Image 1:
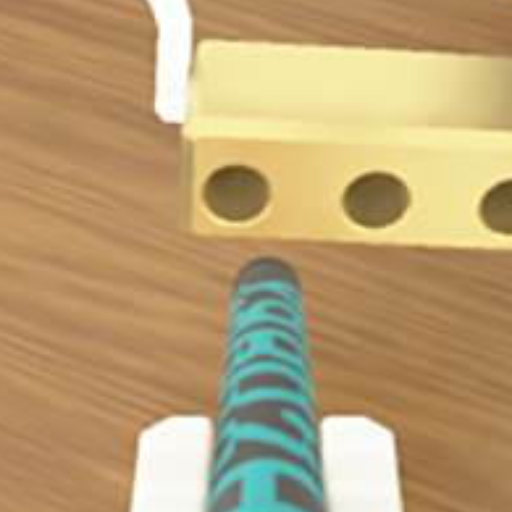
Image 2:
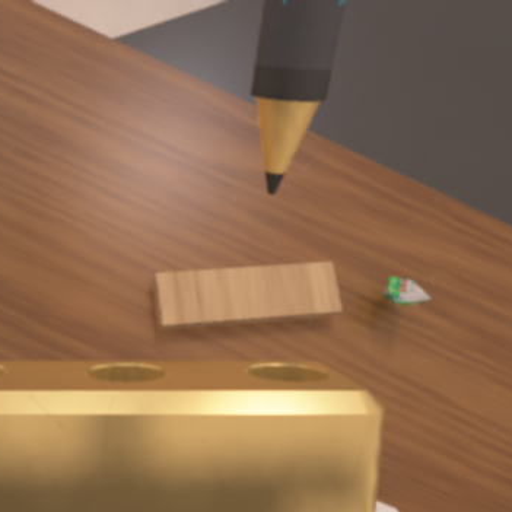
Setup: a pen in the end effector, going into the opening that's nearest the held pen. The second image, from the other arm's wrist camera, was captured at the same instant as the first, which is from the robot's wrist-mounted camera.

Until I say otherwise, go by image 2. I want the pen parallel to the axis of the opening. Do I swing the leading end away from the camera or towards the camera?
towards
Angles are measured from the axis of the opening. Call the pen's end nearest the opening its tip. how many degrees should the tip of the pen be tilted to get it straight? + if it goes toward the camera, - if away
+19°
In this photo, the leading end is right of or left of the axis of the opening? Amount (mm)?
3.6 mm left
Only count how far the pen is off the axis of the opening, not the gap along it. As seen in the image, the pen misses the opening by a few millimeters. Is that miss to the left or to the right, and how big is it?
To the left, 3.6 mm
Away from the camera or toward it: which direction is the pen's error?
Toward the camera.
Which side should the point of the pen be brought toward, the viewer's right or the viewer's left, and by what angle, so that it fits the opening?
The viewer's right, 7°
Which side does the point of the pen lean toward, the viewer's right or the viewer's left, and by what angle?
The viewer's left, 7°
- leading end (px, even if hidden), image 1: (267, 266)
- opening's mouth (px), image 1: (236, 195)
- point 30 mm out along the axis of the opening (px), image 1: (234, 297)
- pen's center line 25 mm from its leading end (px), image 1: (267, 316)
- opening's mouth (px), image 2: (287, 371)
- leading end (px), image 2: (271, 193)
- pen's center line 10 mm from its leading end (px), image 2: (284, 118)
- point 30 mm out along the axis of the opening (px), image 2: (298, 173)
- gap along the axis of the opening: 26.7 mm
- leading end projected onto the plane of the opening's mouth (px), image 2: (262, 377)
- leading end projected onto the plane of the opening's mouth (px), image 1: (265, 178)
